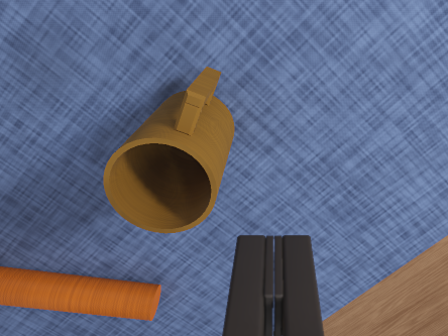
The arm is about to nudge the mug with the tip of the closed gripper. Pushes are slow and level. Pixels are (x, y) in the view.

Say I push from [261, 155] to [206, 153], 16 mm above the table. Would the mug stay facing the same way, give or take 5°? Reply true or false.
false
